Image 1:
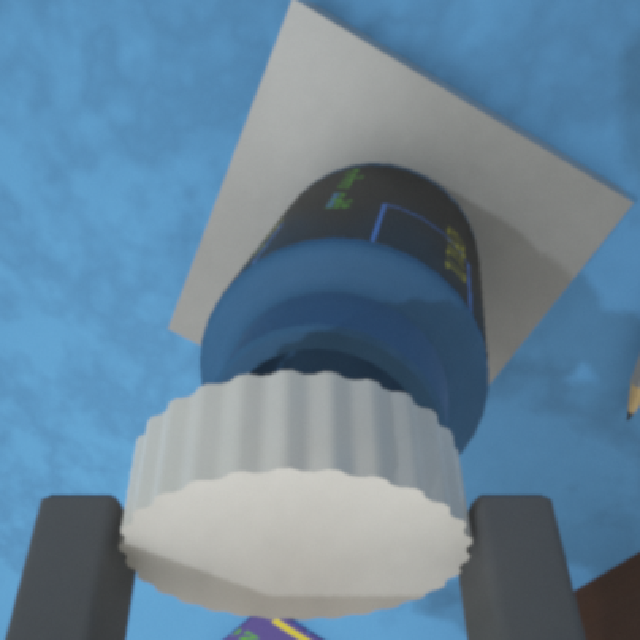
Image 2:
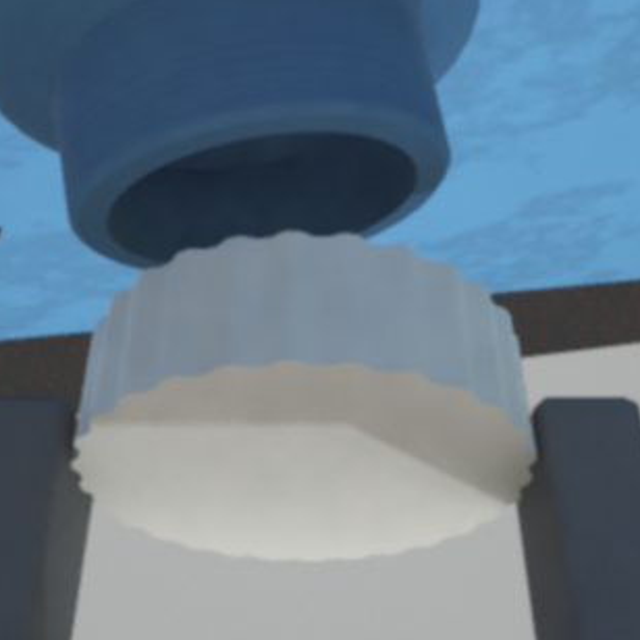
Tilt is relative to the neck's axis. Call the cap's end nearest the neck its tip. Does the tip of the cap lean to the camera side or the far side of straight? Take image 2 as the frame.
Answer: It leans to the far side, by 21°.

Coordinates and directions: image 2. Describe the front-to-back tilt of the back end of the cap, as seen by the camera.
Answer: Leaning toward the camera

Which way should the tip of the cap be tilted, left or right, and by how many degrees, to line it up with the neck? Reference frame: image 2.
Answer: Left, 10 degrees

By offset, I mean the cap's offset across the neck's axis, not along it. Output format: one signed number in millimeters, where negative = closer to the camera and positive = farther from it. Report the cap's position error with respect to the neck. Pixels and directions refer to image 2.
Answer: 6.1

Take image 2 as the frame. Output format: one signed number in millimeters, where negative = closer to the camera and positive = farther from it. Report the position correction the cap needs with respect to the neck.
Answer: -6.1

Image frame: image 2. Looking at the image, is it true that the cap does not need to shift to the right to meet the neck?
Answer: Yes

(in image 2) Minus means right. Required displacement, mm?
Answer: 1.2 mm
